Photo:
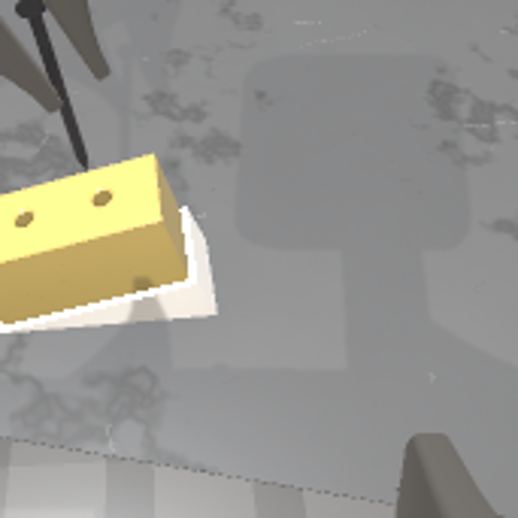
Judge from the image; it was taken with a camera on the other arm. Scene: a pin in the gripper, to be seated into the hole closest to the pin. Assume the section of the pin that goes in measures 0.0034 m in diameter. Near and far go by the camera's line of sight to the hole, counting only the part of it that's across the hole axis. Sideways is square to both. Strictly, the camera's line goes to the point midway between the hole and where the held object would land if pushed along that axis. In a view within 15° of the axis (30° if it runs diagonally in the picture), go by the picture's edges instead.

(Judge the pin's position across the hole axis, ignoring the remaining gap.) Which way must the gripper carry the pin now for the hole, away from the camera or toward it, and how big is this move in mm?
Toward the camera, 4 mm.

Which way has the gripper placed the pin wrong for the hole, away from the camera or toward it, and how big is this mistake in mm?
Away from the camera, 4 mm.

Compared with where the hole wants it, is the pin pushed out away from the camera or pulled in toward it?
Pushed out

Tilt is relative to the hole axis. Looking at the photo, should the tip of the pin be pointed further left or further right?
It should be pointed further right.

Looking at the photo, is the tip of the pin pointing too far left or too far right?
It's pointing too far left.

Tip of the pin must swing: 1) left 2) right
2
